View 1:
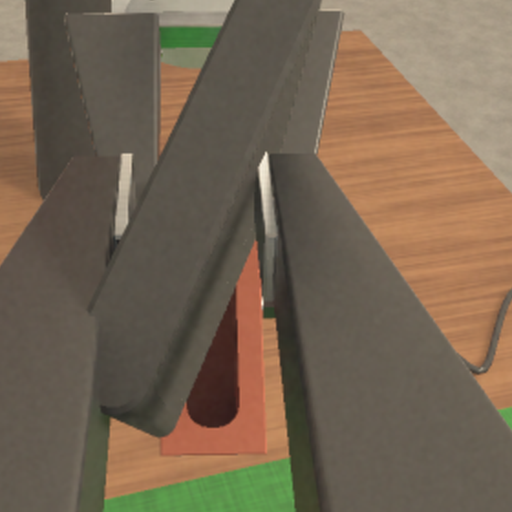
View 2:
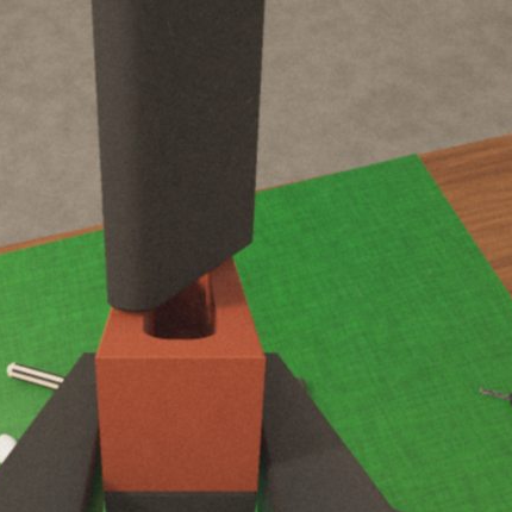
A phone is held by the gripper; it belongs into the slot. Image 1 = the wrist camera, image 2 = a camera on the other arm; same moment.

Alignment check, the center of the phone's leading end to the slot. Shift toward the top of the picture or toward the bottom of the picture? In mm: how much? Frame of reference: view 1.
up, 5.9 mm

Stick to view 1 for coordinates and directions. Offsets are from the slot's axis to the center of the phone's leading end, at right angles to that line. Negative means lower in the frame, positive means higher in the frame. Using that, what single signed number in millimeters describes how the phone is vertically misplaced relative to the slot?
-5.9 mm

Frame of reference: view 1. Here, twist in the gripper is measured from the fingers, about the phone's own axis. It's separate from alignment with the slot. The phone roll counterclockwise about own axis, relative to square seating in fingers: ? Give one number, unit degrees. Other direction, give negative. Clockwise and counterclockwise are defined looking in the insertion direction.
-24.5

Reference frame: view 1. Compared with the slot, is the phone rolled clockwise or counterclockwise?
clockwise

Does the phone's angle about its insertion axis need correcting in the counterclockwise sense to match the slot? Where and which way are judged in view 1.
Yes.
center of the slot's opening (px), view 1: [210, 295]
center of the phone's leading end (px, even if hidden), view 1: [200, 318]
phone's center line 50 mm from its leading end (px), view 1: [201, 282]
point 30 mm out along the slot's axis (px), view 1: [212, 273]
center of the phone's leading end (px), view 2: [192, 269]
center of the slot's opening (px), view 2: [180, 281]
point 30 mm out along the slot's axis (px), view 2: [180, 133]
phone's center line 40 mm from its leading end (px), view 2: [194, 71]
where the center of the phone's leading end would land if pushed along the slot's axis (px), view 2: [192, 273]
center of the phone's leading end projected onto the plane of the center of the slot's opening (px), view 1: [200, 318]
